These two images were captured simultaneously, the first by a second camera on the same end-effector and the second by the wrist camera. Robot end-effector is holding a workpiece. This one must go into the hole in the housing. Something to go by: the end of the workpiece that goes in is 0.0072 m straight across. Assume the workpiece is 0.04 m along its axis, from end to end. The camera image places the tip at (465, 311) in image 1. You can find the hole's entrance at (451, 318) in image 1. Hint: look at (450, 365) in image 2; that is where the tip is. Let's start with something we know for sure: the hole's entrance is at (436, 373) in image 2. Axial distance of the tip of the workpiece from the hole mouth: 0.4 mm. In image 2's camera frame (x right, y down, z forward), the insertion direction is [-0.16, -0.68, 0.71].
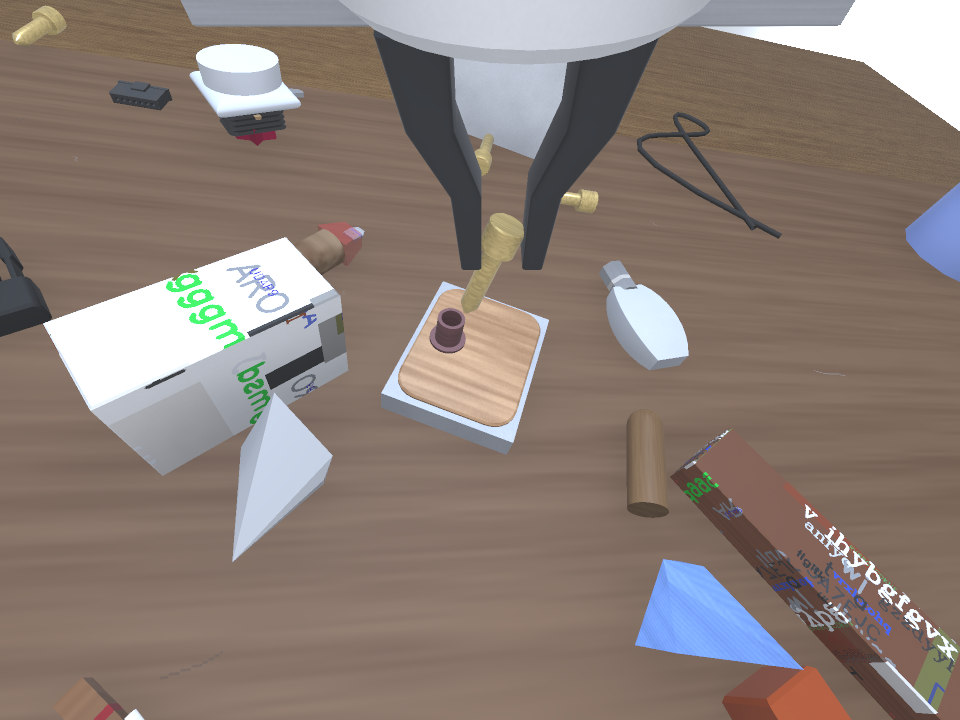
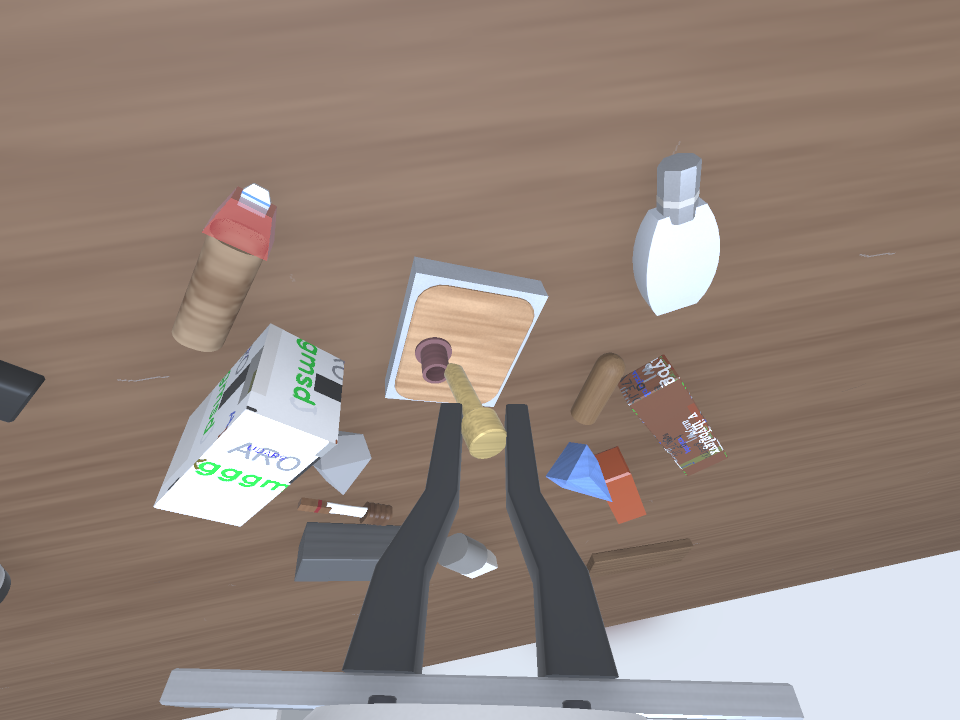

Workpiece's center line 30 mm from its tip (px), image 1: (496, 248)
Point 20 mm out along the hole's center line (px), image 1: (459, 279)
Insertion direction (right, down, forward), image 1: [-0.18, 0.58, 0.80]
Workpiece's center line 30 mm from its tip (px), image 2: (478, 422)
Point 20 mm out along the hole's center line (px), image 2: (441, 415)
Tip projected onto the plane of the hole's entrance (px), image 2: (450, 364)
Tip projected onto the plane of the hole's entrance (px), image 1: (465, 312)
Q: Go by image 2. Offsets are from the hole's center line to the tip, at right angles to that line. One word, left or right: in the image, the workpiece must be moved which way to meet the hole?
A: left
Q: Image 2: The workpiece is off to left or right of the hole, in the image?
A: Right
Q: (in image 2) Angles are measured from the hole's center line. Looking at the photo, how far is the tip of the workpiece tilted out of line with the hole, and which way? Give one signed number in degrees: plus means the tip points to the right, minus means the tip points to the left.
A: -11°
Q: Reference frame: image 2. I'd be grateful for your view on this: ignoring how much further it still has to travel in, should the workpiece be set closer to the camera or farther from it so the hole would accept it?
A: farther
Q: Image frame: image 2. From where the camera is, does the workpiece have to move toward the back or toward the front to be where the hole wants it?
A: back
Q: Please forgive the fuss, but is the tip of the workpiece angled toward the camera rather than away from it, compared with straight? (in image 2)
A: No
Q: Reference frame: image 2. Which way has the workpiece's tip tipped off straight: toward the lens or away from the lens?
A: Away from the lens, by 5°.
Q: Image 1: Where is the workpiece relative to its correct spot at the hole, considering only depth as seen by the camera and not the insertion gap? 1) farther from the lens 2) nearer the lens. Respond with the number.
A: 1
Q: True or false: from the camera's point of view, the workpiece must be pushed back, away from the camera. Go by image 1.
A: False
